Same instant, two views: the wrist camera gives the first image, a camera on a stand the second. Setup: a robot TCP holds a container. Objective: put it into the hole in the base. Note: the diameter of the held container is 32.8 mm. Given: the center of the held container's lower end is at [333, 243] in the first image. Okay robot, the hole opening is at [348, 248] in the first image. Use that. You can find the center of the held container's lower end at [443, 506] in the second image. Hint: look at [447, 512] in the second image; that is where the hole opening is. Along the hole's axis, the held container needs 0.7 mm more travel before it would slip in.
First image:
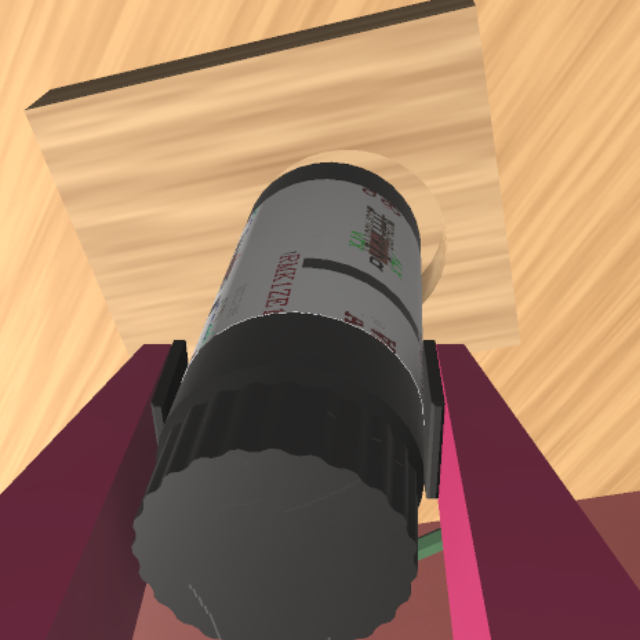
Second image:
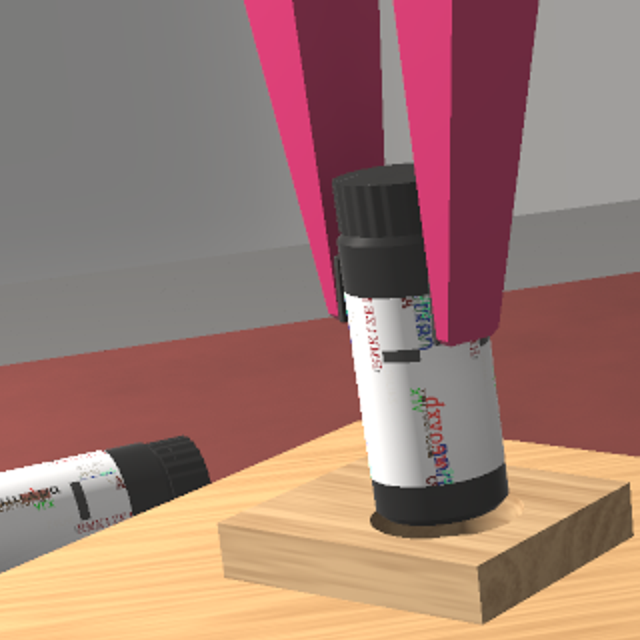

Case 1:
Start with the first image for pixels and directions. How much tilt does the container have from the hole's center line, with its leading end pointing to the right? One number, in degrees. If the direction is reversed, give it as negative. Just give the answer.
2.0

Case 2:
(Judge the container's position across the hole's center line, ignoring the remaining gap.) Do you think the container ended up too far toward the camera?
Yes

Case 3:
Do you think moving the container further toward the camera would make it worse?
Yes

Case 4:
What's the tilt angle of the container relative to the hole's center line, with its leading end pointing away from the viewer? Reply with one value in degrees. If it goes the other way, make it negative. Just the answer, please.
-1.0
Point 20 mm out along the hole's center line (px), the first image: [344, 296]
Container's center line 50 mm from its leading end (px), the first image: [305, 392]
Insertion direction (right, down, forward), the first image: [0.02, -0.56, 0.83]
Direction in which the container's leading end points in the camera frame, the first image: [0.06, -0.57, 0.82]
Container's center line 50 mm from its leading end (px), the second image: [416, 308]
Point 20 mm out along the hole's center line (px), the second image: [439, 434]
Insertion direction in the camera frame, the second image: [0.05, 0.94, 0.32]
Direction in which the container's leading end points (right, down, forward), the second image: [0.08, 0.95, 0.31]
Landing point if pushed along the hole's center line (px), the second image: [443, 509]
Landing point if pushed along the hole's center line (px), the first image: [333, 242]

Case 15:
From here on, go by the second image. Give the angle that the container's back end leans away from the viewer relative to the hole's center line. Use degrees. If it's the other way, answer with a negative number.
1.1
